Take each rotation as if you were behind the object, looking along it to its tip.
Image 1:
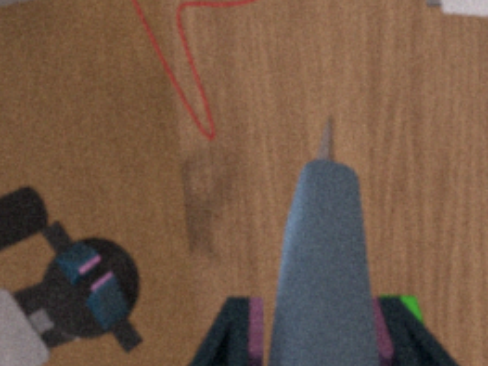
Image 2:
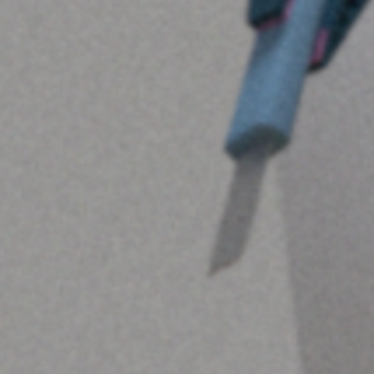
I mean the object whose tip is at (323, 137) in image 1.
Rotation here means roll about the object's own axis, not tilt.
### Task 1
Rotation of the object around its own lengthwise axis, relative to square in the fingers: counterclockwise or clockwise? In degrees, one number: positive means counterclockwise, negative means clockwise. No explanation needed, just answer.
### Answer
-14
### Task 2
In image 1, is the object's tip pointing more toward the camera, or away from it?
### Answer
away
